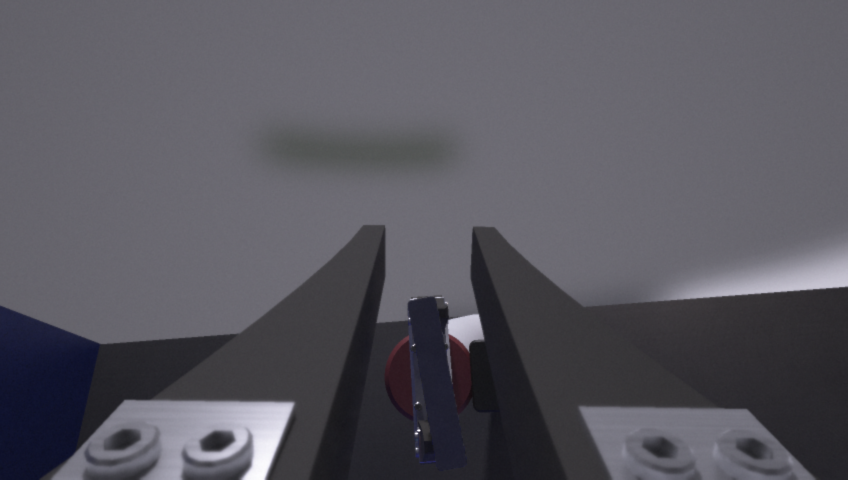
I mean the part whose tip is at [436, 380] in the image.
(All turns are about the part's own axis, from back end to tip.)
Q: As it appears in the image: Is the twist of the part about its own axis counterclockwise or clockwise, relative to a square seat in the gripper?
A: Counterclockwise

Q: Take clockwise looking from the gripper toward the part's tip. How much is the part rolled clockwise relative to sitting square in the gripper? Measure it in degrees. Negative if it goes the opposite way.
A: 7
